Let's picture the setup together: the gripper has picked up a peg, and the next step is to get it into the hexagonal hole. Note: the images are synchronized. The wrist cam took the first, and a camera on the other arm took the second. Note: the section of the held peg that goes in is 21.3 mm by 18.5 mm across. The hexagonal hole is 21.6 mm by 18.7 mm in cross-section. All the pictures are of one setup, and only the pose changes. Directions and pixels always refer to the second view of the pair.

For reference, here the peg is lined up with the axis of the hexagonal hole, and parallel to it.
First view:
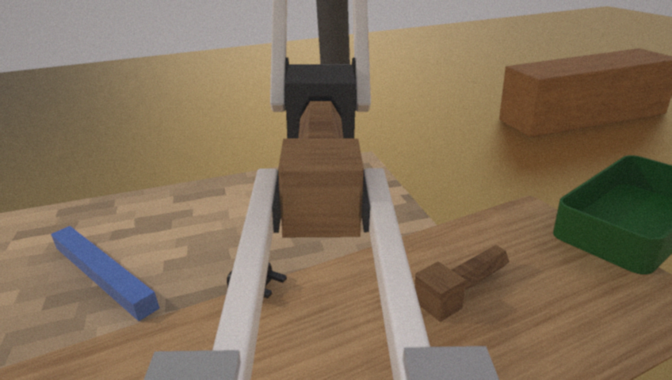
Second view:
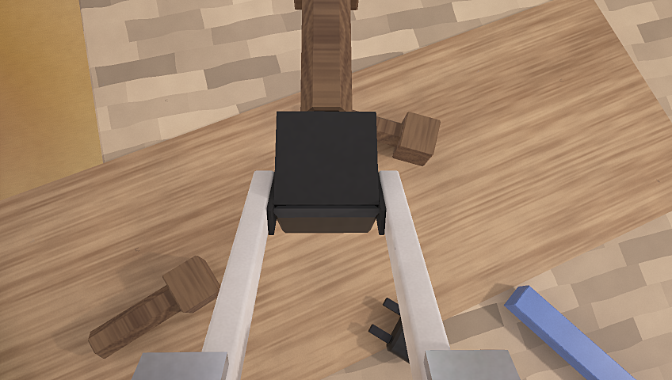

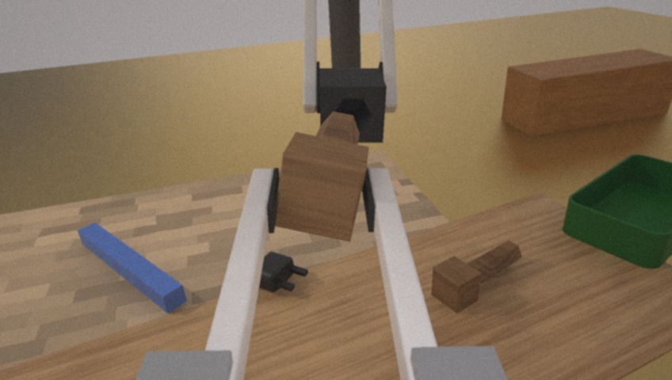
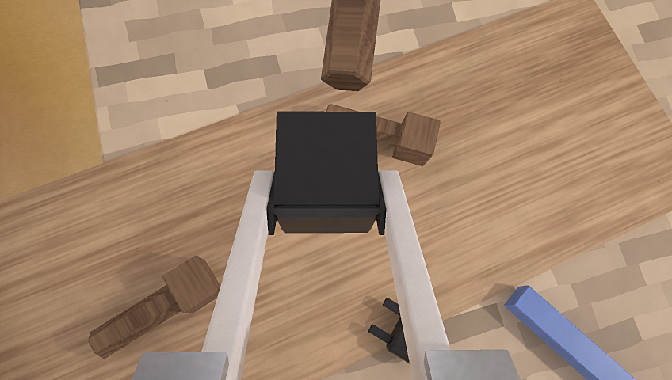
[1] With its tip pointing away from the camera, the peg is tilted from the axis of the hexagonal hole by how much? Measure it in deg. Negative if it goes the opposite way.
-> +5.4
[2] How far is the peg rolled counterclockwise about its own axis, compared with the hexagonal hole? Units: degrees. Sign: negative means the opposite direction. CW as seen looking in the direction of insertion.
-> -9.4
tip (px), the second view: (345, 82)
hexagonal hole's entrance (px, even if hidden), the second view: (326, 129)
